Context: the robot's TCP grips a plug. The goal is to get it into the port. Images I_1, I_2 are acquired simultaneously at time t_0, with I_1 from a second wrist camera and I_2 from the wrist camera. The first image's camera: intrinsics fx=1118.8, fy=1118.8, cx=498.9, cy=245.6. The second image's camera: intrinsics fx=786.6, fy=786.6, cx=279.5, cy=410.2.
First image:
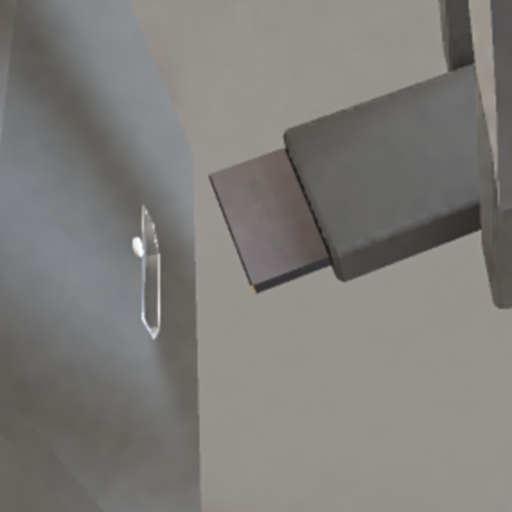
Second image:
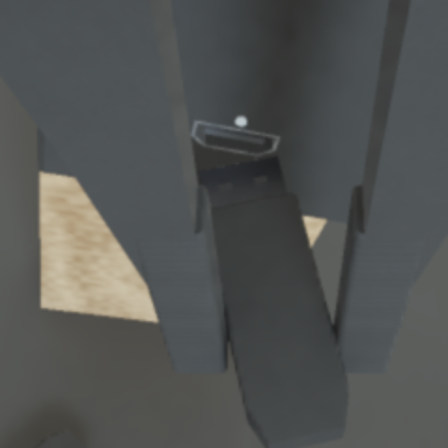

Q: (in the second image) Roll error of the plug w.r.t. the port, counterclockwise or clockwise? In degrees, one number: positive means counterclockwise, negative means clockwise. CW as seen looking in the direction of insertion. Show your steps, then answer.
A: Across its tip, its midline runs from (199, 178) to (277, 162)
Matched to the port, that would run from (199, 171) to (275, 169)
So it's rolled about 16° counterclockwise
Answer: 16
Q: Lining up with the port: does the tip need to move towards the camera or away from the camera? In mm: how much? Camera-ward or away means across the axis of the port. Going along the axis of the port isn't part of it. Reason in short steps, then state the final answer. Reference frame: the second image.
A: The second image: tip at (238, 170), port at (234, 140)
The first image: tip at (231, 237), port at (151, 276)
Let g be the gap along the axis, d the offset away from the second image's camera, and s the offset to the right in the second image
s ≈ 0.8 mm
In the second image it looks 5.0 mm out along the axis: 0.77 g + 0.64 d = 5.0
In the first image it looks 9.0 mm out along the axis: 0.97 g + 0.21 d + 0.1 s = 9.0
Solving: g = 10.1 mm, d = -4.4 mm
Answer: away, 4.4 mm
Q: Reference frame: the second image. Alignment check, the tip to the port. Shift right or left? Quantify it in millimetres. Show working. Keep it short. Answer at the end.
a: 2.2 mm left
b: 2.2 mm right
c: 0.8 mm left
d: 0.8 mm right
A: Tip at (238, 170), port at (234, 140)
Gap along the axis ≈ 10.1 mm
Pushed straight in, it lands at (239, 123)
Its miss has a component of 4.5 px right
Scale that way ≈ 5.51 px/mm
Offset = 4.5 / 5.51 = 0.8 mm
Answer: c
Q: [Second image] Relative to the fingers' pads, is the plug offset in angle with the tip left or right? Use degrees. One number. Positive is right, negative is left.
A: -13
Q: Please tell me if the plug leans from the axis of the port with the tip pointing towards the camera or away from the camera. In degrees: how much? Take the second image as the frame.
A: towards, 3°
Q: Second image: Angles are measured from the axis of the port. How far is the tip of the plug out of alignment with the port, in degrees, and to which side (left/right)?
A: 13 degrees, left
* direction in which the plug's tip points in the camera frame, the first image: [-0.91, 0.36, -0.20]
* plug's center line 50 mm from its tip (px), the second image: (306, 439)
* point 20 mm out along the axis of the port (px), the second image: (232, 232)
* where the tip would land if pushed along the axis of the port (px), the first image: (138, 253)
